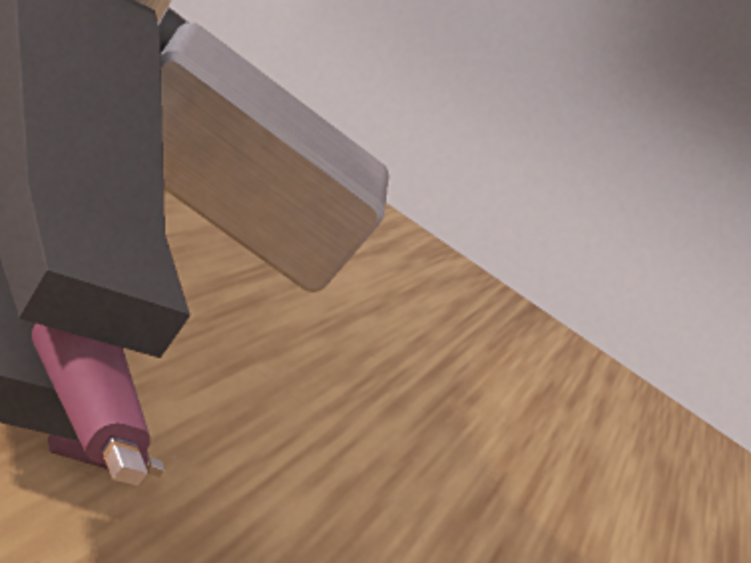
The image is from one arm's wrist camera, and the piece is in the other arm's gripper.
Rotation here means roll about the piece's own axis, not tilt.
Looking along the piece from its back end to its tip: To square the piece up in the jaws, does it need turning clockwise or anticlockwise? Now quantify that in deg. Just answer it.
3° clockwise
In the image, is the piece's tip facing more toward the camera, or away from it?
toward
